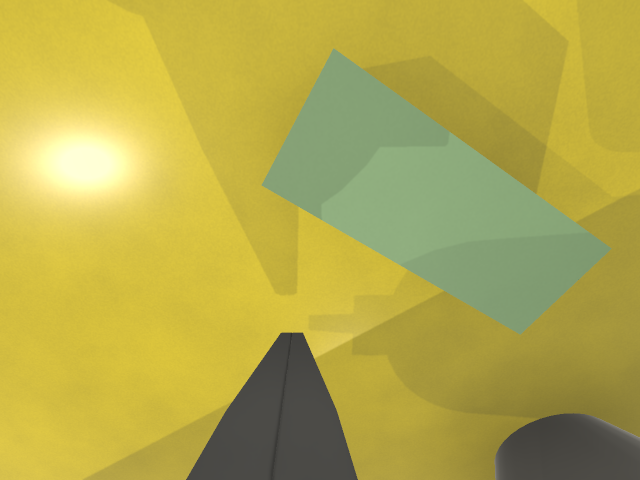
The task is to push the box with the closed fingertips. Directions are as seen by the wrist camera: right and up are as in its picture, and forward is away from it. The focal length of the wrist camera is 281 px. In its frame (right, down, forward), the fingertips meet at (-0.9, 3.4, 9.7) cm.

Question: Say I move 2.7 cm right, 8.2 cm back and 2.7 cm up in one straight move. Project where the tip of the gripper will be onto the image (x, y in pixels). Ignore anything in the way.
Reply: (636, 366)

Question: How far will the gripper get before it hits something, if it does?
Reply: All the way

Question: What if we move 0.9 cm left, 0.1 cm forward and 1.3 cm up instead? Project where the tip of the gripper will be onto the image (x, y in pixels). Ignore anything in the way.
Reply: (266, 299)

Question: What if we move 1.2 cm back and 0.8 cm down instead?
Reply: (288, 379)
